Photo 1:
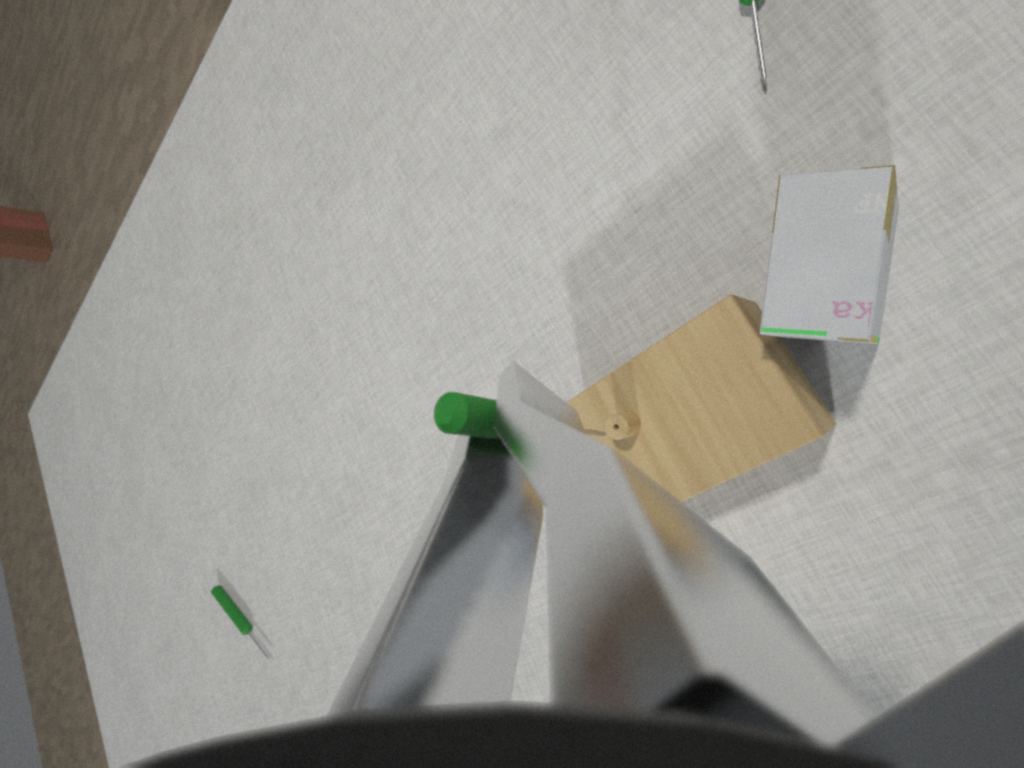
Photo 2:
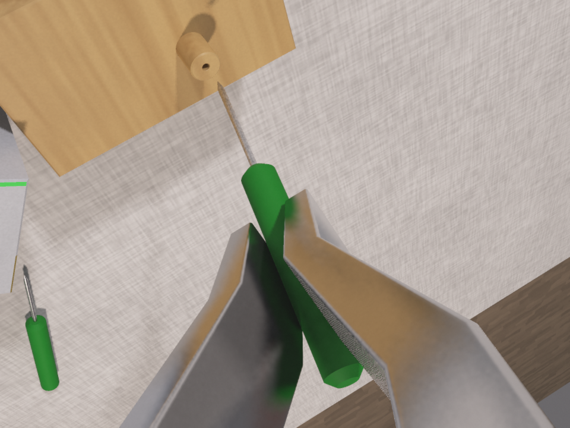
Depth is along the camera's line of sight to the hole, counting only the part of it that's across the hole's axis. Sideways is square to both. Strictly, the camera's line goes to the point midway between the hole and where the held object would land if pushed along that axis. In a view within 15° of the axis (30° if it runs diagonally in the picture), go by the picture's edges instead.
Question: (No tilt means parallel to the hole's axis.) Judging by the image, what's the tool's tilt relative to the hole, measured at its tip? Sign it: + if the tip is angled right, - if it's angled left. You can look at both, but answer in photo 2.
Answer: 10°

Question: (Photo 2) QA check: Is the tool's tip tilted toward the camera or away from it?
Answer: The tip is tilted 5° toward the camera.

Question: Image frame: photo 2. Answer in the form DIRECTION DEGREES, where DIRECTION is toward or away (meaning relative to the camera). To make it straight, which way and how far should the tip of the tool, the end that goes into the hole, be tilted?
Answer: away 5

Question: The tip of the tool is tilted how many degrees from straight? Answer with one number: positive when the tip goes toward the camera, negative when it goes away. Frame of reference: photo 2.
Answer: +5°

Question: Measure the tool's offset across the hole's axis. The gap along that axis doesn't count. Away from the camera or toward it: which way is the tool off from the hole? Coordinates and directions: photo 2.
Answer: toward

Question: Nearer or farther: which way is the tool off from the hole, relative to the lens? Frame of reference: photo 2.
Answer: Nearer
